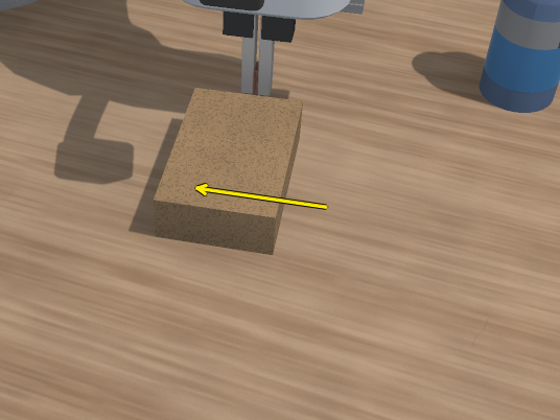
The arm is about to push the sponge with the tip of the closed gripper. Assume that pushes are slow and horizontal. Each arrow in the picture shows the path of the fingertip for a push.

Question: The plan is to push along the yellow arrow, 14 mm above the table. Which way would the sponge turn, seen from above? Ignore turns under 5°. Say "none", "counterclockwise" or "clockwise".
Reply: clockwise
